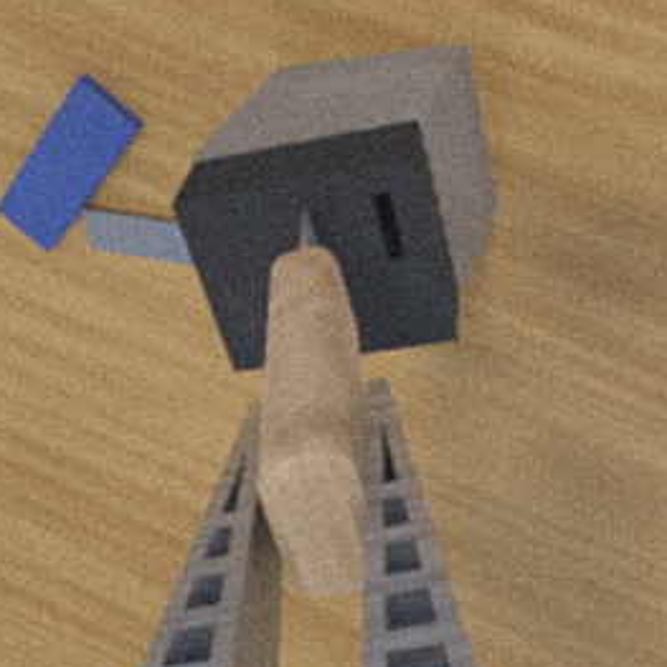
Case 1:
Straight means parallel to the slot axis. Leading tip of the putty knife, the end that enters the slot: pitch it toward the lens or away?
Toward the lens
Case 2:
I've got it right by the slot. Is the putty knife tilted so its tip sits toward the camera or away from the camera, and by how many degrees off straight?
Tip away from the camera, 9°
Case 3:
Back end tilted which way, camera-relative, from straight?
Toward the camera.
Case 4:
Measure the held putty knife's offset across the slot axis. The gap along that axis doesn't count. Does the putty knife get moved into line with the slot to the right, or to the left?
right
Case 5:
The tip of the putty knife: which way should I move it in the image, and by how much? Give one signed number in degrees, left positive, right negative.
-7°
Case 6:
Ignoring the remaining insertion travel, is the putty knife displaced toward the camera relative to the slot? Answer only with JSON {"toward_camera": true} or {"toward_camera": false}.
{"toward_camera": false}
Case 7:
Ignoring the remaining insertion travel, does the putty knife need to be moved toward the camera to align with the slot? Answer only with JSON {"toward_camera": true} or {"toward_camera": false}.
{"toward_camera": true}
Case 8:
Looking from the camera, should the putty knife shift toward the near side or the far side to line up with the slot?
Near side
